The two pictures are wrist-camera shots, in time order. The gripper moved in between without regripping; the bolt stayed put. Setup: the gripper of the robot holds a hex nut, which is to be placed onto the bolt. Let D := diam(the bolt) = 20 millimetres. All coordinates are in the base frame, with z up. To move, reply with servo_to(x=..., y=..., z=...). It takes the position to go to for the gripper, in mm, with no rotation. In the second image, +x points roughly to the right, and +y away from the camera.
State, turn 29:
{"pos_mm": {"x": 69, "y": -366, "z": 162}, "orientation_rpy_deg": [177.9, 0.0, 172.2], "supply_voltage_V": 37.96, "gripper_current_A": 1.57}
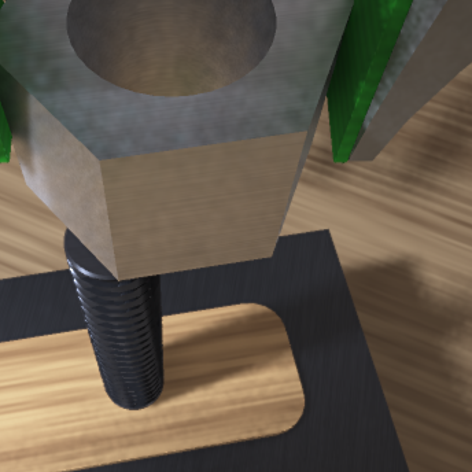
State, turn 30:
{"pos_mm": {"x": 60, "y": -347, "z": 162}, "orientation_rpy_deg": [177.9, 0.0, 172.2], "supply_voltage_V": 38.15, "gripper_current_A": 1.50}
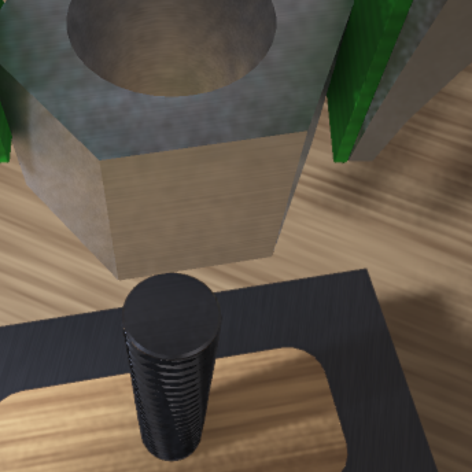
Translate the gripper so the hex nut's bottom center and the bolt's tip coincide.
servo_to(x=60, y=-347, z=128)

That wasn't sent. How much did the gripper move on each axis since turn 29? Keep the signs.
{"x": -9, "y": 19, "z": 0}

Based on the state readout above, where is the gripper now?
{"x": 60, "y": -347, "z": 162}
